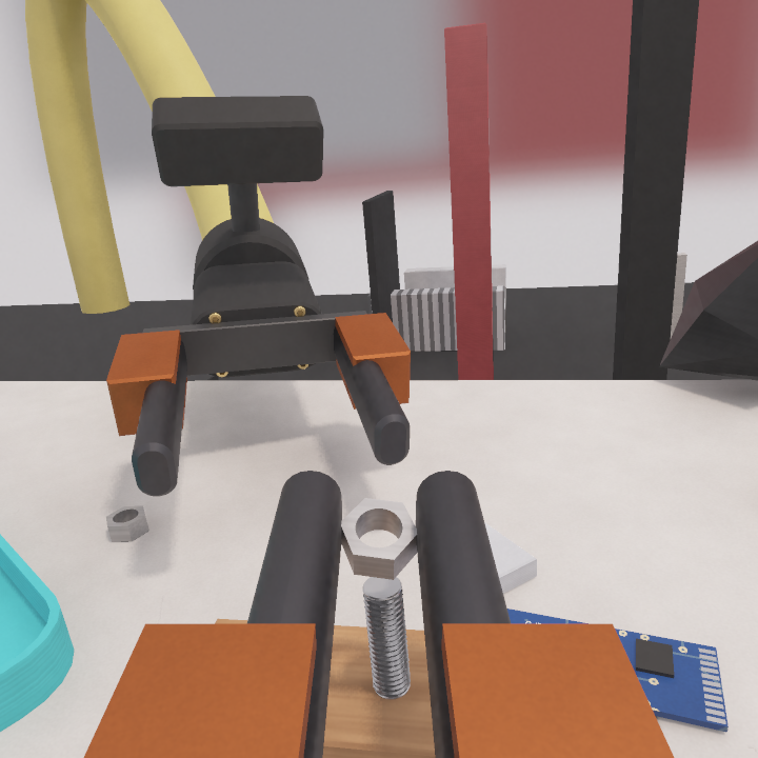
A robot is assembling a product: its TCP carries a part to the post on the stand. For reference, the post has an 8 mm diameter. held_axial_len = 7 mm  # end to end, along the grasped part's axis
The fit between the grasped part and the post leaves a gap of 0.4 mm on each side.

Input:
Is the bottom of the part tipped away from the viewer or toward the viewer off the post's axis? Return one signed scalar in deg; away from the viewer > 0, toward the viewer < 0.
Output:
20

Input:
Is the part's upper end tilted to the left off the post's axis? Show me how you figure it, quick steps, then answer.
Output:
Bottom at [378, 548]
10 mm back along its center line: [378, 516]
If it were straight, that would be at [374, 504]
The difference has a component of 3.1 px to the right
At about 5.42 px/mm, that's 3.1 / 5.42 = 0.6 mm
Its upper end leans asin(0.6 / 10) = 3° that way, so its bottom points to the left
=> No

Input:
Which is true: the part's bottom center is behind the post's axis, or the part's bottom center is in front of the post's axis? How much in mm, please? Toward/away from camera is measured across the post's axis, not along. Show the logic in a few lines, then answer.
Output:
Bottom at [378, 548], post at [382, 585]
Gap along the axis ≈ 7.7 mm
Pushed straight on, it lands at [382, 581]
Its miss has a component of 3.8 px away from the viewer
Scale that way ≈ 3.36 px/mm
Offset = 3.8 / 3.36 = 1.1 mm
=> Behind, 1.1 mm
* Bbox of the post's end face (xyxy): [362, 572, 401, 598]
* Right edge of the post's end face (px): [401, 583]
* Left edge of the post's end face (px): [362, 587]
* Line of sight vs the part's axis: 34°
